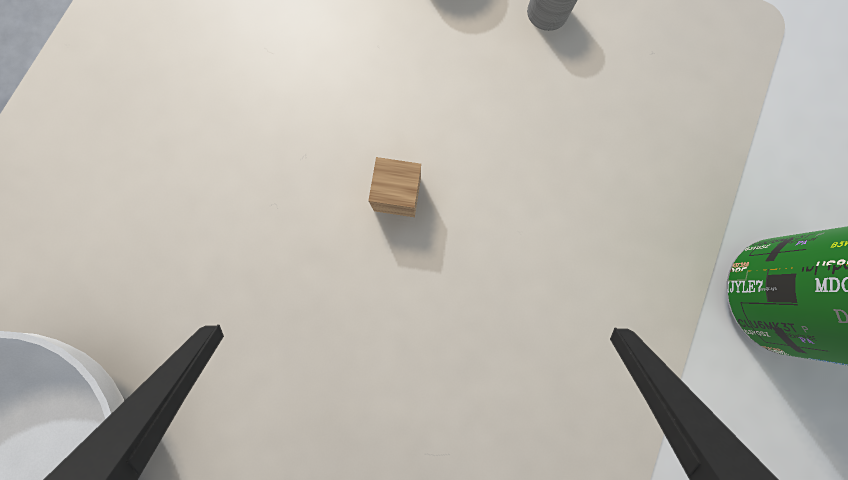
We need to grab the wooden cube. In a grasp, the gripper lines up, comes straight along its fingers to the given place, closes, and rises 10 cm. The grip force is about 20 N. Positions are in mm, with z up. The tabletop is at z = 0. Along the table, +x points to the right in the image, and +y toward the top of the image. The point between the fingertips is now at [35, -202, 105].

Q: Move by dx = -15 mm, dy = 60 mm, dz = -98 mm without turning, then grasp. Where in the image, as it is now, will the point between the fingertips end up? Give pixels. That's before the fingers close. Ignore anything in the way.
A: [392, 205]

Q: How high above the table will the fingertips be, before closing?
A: 7 mm

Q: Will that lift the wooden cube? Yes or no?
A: Yes

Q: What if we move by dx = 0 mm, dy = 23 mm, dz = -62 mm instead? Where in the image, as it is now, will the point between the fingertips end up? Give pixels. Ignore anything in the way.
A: [418, 265]

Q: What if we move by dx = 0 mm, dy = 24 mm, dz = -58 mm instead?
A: [418, 263]

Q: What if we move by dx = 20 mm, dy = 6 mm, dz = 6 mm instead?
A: [494, 310]

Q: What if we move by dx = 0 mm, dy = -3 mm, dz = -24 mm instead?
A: [417, 333]

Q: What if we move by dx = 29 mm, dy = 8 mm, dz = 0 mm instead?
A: [519, 301]

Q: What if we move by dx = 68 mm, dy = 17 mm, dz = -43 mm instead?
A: [586, 277]

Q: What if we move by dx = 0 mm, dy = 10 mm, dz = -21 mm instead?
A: [418, 295]

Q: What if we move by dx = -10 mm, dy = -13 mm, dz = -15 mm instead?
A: [385, 369]
